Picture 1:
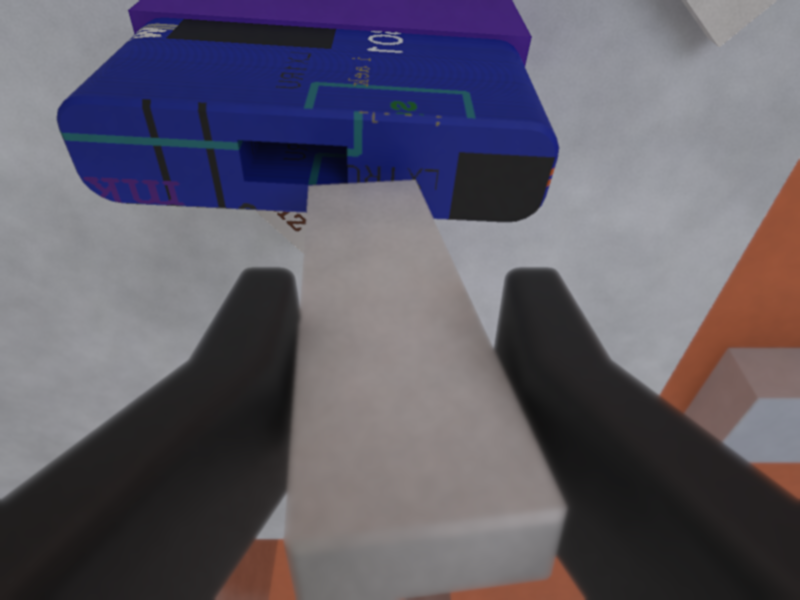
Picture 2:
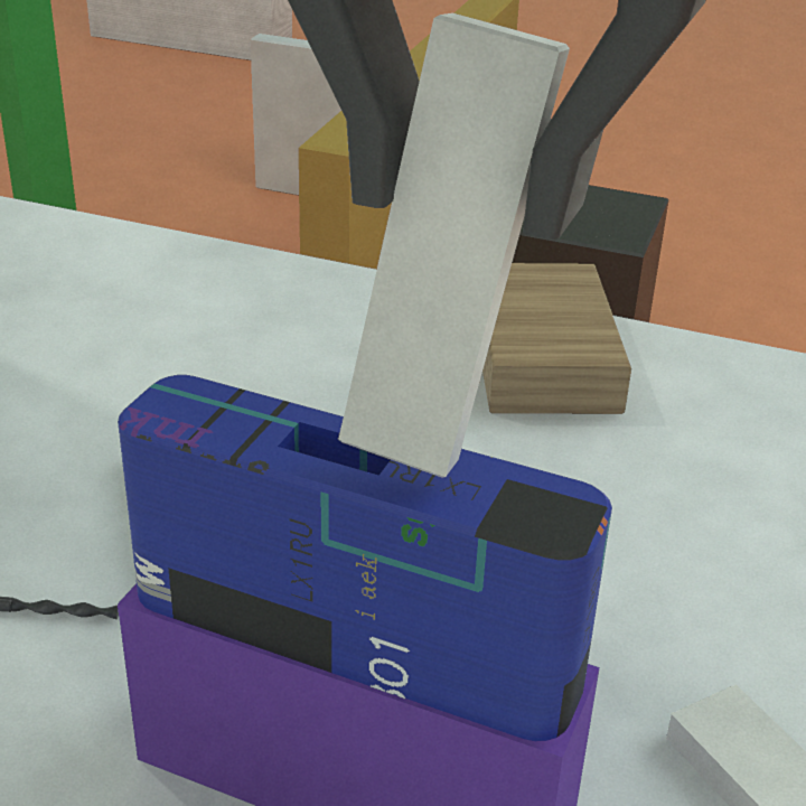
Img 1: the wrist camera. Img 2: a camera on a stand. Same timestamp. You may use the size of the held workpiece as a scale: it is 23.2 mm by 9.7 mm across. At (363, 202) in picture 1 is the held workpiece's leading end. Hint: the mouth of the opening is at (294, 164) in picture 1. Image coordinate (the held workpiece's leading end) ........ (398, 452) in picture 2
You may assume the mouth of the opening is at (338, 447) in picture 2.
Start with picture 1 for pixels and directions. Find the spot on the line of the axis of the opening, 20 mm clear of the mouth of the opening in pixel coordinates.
(280, 216)
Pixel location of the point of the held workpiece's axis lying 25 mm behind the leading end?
(372, 252)
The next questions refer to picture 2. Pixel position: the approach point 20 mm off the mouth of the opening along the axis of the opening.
(338, 368)
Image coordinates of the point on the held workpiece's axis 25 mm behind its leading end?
(425, 340)
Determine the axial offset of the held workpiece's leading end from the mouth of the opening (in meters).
0.0069 m
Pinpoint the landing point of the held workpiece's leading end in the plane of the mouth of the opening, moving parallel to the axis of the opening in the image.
(397, 479)
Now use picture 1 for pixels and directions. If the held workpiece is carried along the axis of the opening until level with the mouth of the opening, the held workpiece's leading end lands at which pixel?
(364, 186)
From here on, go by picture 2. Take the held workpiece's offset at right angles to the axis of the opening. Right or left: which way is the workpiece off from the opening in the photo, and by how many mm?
Right, 12.6 mm
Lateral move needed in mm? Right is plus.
-12.6 mm
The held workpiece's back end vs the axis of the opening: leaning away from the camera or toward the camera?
Away
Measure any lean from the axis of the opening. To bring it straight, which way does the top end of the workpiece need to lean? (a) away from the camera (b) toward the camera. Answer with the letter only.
b
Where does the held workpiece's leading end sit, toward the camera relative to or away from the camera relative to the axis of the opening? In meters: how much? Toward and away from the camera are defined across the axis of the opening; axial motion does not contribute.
Toward, 0.0108 m
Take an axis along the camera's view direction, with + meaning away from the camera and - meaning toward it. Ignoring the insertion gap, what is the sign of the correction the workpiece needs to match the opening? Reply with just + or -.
+
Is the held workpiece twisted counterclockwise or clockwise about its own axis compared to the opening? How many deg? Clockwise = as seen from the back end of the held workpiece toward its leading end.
Counterclockwise, 3.6°
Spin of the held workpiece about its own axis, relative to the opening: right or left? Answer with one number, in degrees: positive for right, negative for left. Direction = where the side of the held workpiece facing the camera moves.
+3.6
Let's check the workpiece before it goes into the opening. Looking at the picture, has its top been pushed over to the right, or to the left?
Right
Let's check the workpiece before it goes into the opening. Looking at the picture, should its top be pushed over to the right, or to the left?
Left
